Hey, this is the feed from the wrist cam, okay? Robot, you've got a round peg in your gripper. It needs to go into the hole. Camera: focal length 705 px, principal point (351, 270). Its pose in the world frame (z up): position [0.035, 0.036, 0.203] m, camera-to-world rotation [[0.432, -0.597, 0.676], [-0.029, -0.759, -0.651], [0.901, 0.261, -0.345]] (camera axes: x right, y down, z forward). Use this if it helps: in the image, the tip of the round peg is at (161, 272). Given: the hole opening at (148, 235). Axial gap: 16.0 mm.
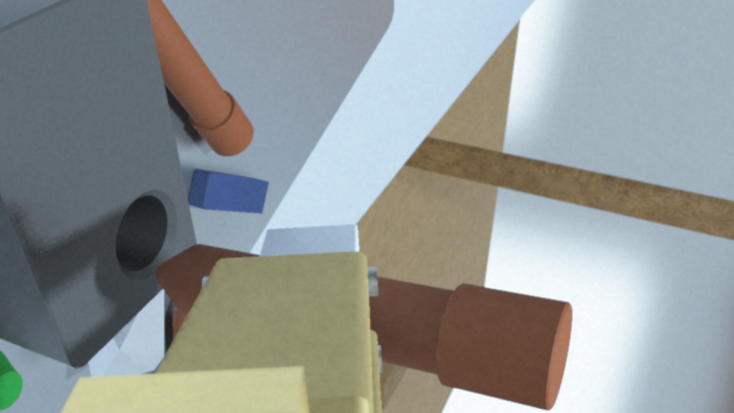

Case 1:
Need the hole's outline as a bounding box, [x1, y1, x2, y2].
[120, 197, 172, 273]
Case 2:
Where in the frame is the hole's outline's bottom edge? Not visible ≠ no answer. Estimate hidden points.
(135, 272)
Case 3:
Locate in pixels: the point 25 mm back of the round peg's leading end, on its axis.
(242, 289)
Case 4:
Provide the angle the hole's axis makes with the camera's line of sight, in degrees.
54
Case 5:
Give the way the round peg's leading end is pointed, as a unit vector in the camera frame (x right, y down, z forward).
[-0.90, -0.16, 0.41]
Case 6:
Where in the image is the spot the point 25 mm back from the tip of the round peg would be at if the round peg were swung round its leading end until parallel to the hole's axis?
(244, 299)
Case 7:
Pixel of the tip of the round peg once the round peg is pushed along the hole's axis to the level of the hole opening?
(112, 256)
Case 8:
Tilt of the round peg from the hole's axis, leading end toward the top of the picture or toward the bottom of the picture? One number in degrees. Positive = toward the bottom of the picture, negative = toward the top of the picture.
5
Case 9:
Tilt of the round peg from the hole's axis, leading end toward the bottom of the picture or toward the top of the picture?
down
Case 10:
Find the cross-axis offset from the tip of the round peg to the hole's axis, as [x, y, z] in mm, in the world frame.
[14.2, -2.9, 0.0]
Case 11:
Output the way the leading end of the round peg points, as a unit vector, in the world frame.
[-0.01, -0.12, -0.99]
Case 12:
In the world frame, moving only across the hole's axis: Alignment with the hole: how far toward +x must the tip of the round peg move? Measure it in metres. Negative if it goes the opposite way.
0.0142
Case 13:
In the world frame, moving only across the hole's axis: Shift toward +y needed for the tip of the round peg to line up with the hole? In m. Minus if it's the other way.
-0.0029
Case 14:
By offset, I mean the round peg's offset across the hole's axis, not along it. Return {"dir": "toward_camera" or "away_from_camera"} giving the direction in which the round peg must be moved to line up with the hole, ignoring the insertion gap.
{"dir": "away_from_camera"}
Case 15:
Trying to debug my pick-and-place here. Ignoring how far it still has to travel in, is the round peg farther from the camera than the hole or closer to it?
Closer
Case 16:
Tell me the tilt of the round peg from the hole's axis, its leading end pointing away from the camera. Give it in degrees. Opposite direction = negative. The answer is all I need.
5
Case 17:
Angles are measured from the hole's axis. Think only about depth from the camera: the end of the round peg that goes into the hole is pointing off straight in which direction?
Away from the camera
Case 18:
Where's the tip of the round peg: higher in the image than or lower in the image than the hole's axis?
lower
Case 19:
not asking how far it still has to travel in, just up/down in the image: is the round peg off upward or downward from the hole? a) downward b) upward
a
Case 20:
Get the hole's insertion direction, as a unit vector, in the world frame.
[0.00, 0.00, -1.00]
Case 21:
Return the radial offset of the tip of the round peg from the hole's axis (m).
0.0145
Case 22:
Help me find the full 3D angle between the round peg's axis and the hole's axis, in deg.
7
